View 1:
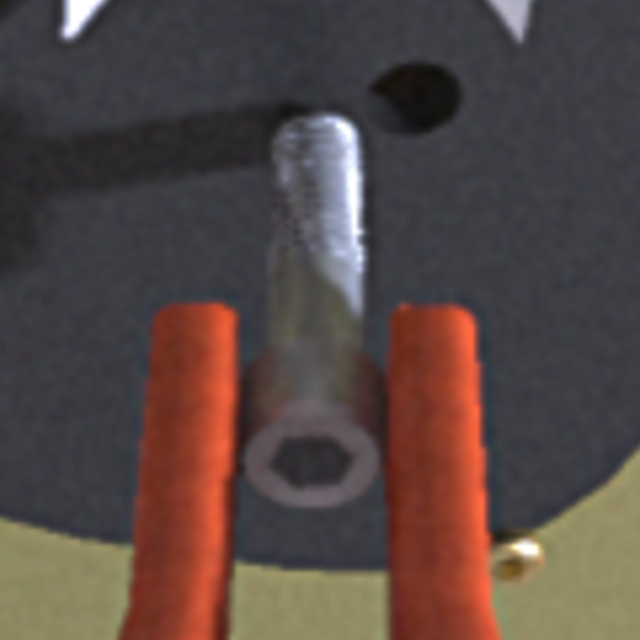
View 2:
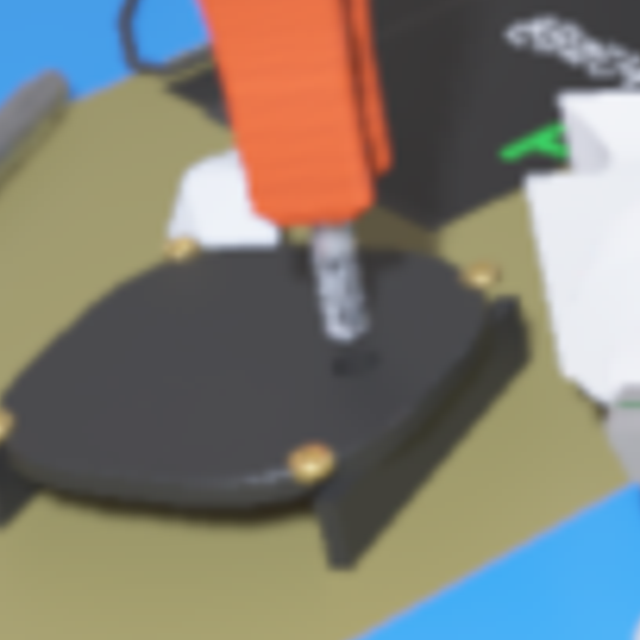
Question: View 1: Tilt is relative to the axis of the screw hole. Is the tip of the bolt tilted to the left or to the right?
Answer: The tip is tilted to the right.
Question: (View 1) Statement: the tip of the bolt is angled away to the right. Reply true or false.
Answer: true
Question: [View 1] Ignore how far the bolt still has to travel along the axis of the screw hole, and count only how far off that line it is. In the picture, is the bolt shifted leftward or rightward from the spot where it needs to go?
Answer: It's shifted leftward.
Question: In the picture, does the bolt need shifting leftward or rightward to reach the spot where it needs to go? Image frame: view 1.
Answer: It needs shifting rightward.
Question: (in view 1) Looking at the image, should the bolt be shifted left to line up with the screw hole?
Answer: No
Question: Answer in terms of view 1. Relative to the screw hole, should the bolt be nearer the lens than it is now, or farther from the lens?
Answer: Nearer
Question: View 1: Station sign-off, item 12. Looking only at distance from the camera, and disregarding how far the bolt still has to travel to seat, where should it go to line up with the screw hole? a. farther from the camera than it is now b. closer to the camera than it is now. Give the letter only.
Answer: b
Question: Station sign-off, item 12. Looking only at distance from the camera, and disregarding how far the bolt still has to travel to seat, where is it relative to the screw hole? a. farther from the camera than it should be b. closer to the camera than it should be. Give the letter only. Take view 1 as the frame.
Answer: a
